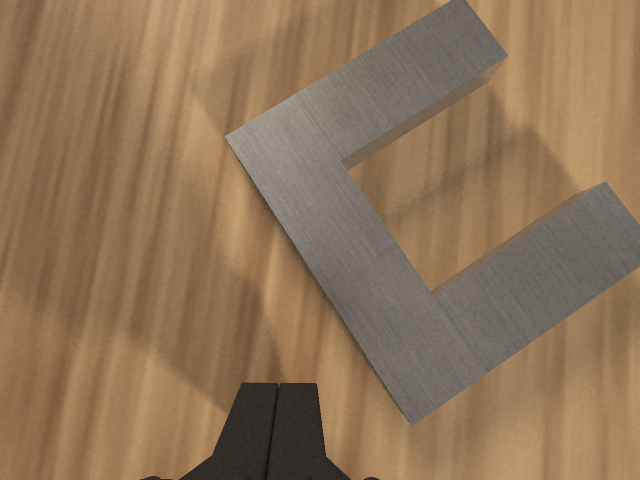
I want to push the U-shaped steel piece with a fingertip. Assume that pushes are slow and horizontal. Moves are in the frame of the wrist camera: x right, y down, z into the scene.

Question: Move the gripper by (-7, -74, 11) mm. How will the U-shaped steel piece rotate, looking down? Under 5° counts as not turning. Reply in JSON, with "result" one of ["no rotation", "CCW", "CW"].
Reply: {"result": "CW"}

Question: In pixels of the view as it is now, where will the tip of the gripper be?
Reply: (260, 150)

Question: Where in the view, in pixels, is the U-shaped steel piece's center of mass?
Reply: (413, 211)

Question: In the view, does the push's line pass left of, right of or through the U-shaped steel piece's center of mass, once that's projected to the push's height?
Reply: Left of it
